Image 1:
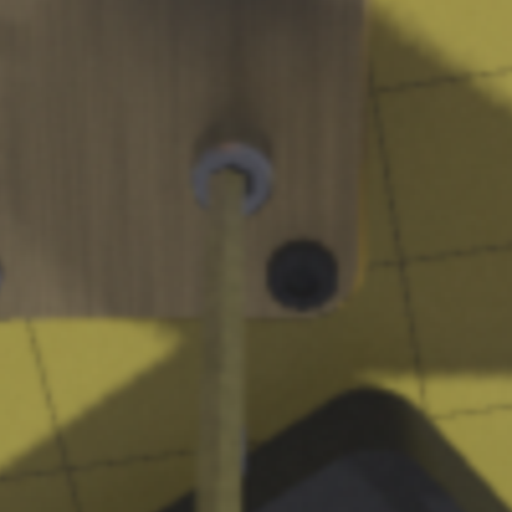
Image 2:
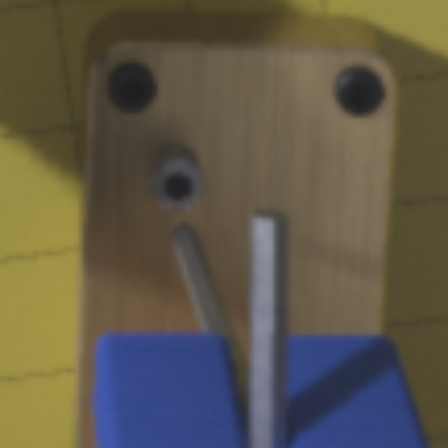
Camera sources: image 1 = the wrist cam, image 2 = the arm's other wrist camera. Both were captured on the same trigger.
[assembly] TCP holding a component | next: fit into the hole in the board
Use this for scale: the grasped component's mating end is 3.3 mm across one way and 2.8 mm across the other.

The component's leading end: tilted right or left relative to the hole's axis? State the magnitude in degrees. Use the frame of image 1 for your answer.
1° left
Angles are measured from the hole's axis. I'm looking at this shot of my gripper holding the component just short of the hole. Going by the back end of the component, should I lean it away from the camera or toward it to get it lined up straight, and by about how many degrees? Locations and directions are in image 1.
Toward the camera, 12°
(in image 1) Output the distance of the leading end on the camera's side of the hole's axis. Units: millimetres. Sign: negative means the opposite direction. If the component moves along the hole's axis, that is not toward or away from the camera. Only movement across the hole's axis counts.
3
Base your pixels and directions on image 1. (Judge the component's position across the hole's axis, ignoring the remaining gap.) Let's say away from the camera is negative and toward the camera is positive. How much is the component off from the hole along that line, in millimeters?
+3 mm
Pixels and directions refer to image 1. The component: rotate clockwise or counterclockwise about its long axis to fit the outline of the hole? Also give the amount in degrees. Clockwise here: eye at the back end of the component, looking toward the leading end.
Hard to tell from this view: probably between 28° clockwise and 7° counterclockwise. A closer look or another angle would help.
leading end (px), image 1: (226, 182)
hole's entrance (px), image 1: (231, 184)
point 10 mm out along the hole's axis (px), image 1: (228, 246)
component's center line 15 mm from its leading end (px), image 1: (223, 319)
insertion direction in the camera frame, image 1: [-0.01, -0.40, 0.92]
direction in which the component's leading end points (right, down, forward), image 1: [-0.01, -0.58, 0.81]
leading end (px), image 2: (184, 234)
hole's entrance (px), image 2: (178, 187)
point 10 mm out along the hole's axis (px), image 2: (187, 229)
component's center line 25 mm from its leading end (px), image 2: (212, 313)
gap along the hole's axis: 6 mm
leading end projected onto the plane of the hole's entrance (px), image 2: (178, 210)
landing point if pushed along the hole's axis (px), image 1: (228, 149)
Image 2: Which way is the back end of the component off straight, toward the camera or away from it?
Toward the camera, by 12°.
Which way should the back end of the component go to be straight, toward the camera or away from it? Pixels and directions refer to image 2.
Away from the camera, by 12°.
